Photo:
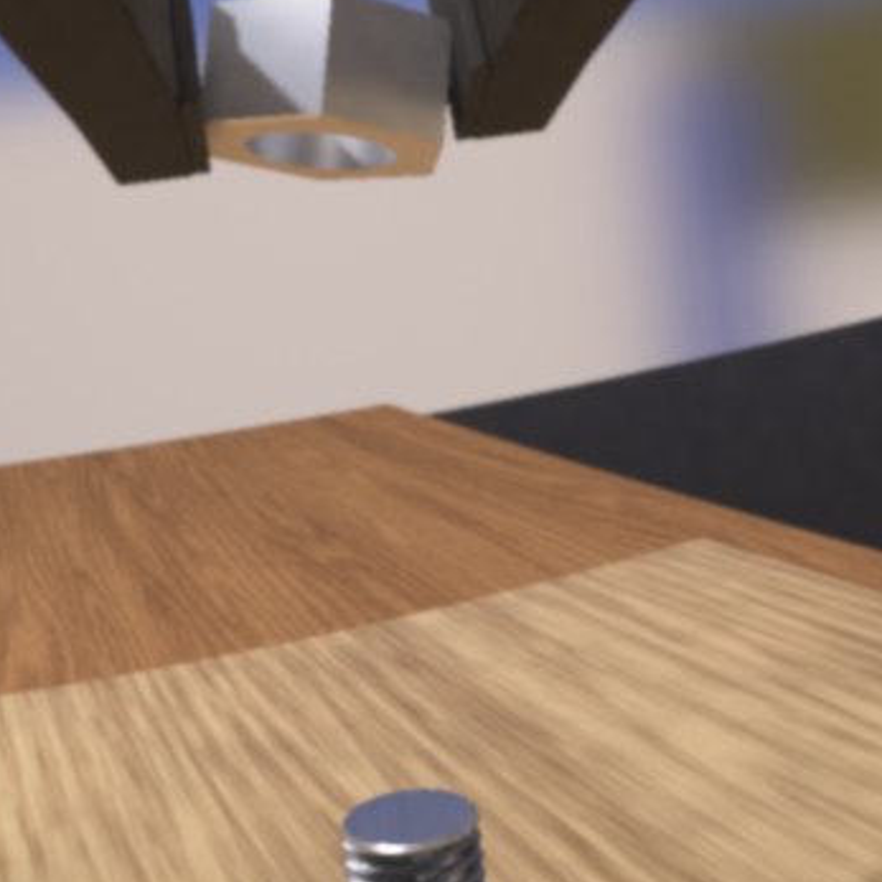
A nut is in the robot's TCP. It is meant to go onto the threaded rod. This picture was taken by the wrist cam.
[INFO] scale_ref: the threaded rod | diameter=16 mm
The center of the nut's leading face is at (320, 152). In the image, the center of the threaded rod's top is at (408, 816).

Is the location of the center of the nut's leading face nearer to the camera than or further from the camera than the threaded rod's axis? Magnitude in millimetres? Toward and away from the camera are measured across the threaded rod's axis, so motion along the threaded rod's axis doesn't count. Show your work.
Leading end at (320, 152), threaded rod at (408, 816)
Gap along the axis ≈ 74.9 mm
Pushed straight on, it lands at (404, 795)
Its miss has a component of 20.9 px further from the camera
Scale that way ≈ 3.71 px/mm
Offset = 20.9 / 3.71 = 5.6 mm
Final answer: Further, 5.6 mm

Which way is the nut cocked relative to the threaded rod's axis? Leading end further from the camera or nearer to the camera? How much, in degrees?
Nearer, 12°

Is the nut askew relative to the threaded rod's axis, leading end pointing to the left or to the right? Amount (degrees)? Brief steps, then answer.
Leading end at (320, 152)
10 mm back along its center line: (327, 64)
If it were straight, that would be at (308, 61)
The difference has a component of 19.0 px to the right
At about 9.12 px/mm, that's 19.0 / 9.12 = 2.1 mm
Its back end leans asin(2.1 / 10) = 12° that way, so its leading end points to the left
Final answer: Left, 12°
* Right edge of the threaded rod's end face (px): (473, 807)
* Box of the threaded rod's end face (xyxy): [344, 788, 473, 845]
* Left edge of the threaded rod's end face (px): (344, 824)
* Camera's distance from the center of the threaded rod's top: 15.5 cm
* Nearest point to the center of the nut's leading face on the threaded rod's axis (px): (321, 149)
